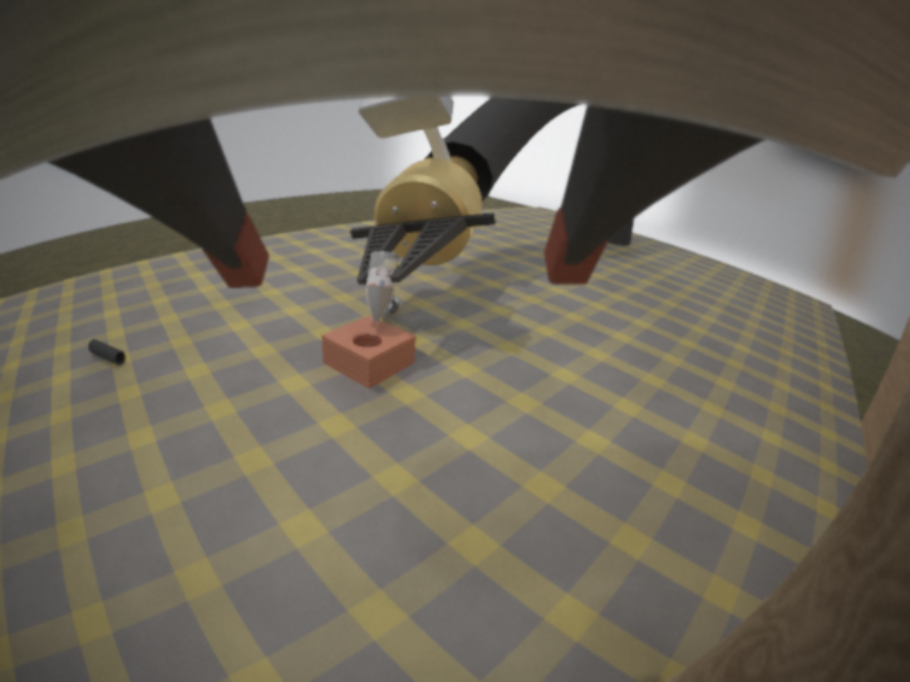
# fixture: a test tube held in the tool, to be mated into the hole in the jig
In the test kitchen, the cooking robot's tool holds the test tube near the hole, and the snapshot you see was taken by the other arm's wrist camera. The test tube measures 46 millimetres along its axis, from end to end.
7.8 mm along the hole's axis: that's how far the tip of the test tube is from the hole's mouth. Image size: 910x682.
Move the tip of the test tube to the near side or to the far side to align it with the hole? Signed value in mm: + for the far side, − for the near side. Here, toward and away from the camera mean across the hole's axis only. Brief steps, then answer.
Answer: Lower end at (375, 321), hole at (367, 339)
Gap along the axis ≈ 7.8 mm
Pushed straight in, it lands at (375, 332)
Its miss has a component of 7.2 px to the far side
Scale that way ≈ 0.69 px/mm
Offset = 7.2 / 0.69 = 10.4 mm
So: -10.4

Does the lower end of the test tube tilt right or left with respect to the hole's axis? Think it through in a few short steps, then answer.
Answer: Lower end at (375, 321)
30 mm back along its center line: (382, 277)
If it were straight, that would be at (376, 278)
The difference has a component of 5.8 px right
At about 1.53 px/mm, that's 5.8 / 1.53 = 3.8 mm
Its back end leans asin(3.8 / 30) = 7° that way, so its lower end points left
So: Left

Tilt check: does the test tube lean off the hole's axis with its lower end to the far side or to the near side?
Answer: Near side
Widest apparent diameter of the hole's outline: 30 px
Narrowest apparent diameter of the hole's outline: 14 px
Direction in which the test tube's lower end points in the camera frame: [-0.12, 0.99, -0.09]
